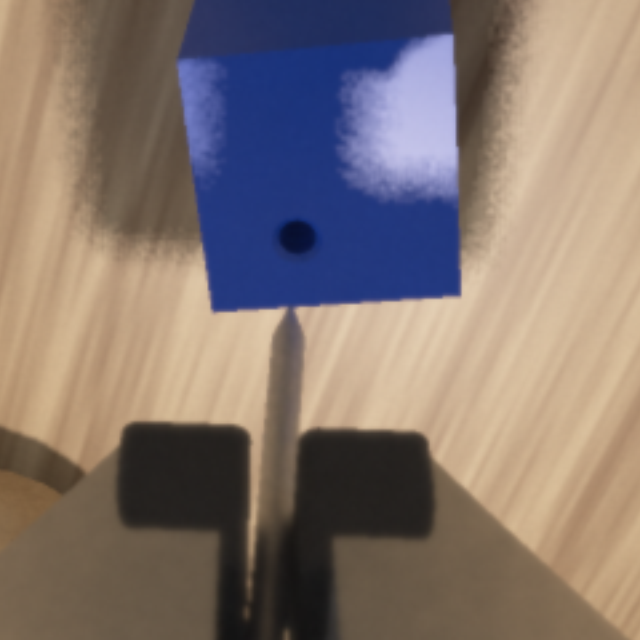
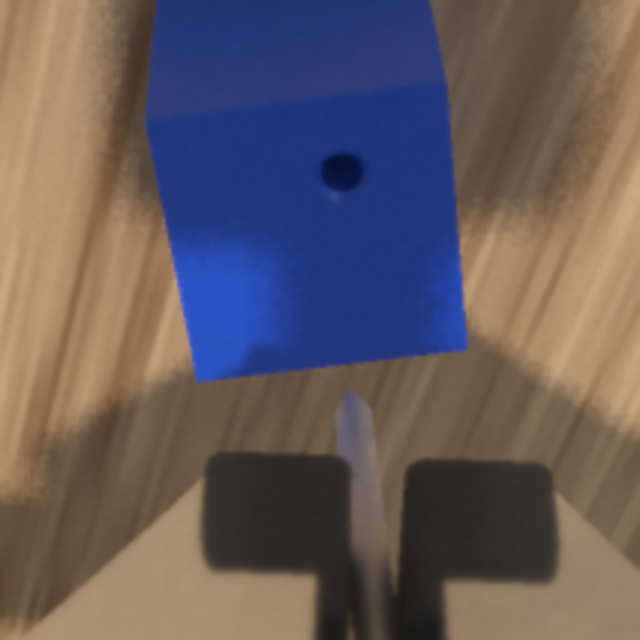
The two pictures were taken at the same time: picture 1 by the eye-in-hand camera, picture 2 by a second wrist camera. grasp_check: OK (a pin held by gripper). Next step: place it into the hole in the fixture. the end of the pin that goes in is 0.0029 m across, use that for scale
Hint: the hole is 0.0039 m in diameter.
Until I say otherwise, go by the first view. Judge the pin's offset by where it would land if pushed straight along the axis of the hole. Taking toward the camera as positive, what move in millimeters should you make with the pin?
-6.2 mm
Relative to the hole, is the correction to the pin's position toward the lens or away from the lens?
Away from the lens
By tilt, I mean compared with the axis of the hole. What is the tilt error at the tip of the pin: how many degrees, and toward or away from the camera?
10° toward the camera
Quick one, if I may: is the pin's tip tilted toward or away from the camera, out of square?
Toward
